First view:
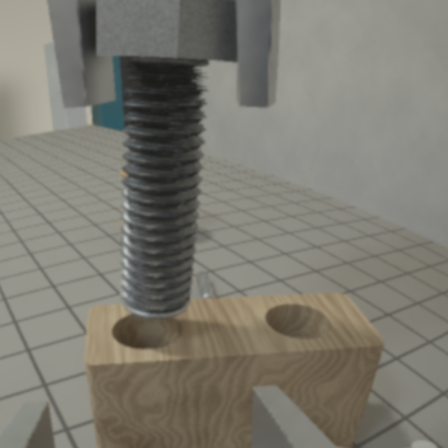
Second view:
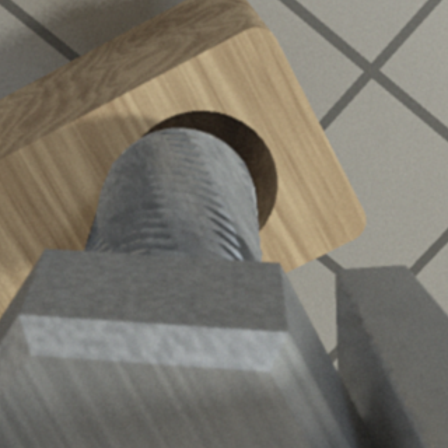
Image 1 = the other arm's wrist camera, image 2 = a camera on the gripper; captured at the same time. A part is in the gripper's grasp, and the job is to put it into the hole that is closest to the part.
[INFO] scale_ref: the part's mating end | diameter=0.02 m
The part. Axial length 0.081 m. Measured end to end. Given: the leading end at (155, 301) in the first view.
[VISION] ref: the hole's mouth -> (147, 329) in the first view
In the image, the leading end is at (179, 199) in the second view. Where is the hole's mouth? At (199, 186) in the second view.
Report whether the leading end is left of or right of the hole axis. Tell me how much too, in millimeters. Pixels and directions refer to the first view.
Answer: 2.6 mm right

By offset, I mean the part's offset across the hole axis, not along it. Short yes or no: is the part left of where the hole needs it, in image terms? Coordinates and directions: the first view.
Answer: No

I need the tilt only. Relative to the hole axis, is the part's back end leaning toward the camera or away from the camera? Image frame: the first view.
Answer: toward

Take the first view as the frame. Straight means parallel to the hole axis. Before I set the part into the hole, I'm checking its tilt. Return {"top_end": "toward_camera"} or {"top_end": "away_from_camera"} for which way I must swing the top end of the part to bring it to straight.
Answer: {"top_end": "away_from_camera"}

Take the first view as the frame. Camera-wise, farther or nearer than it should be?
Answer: Nearer

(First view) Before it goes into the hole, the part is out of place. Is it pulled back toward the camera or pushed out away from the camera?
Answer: Pulled back

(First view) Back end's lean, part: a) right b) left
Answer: a

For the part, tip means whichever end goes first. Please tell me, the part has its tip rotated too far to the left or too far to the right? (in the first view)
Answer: Too far to the left.
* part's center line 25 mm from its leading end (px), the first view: (159, 217)
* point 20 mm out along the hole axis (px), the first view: (144, 267)
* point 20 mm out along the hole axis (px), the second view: (211, 231)
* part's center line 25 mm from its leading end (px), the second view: (171, 266)
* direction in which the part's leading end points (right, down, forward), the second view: [0.12, -0.28, 0.95]
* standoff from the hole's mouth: 10.6 mm
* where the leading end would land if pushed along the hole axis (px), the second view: (174, 177)
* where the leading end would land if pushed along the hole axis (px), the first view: (156, 333)

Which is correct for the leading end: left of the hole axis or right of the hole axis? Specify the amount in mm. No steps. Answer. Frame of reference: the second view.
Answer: 3.1 mm left

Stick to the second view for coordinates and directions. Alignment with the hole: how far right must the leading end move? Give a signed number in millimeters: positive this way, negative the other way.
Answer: 3.1
